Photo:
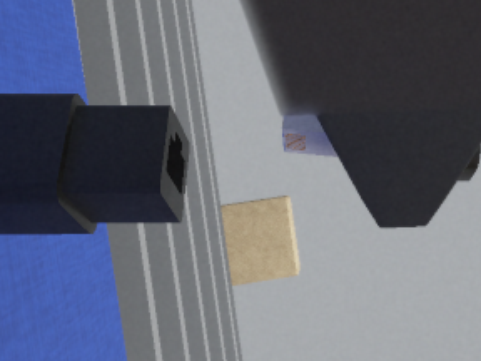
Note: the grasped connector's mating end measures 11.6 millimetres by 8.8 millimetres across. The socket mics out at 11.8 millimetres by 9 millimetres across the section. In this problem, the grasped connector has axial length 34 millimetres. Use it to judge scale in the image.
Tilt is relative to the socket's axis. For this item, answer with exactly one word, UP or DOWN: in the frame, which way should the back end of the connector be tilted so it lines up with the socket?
UP
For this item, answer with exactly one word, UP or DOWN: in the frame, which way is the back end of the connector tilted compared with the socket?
DOWN
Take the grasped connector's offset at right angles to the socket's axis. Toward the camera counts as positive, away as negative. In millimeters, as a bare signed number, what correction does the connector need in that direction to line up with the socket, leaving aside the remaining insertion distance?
-2
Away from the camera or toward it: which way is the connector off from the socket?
toward
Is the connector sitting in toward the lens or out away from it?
in
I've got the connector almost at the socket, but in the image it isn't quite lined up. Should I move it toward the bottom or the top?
bottom
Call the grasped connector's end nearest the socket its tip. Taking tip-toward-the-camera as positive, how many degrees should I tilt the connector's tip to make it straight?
-2 degrees
